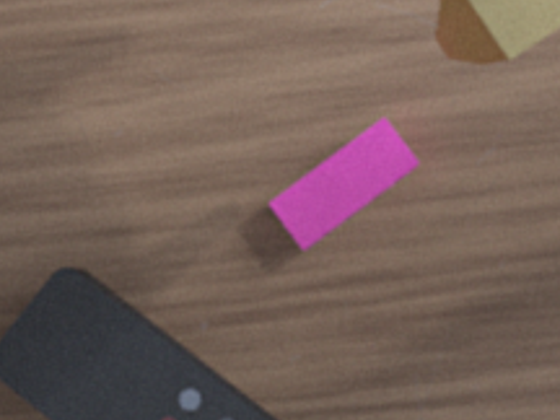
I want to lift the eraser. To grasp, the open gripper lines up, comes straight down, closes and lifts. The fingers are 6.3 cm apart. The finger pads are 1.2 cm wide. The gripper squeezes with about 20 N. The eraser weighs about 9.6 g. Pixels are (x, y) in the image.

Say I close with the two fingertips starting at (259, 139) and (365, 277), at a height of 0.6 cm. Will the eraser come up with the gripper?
Yes
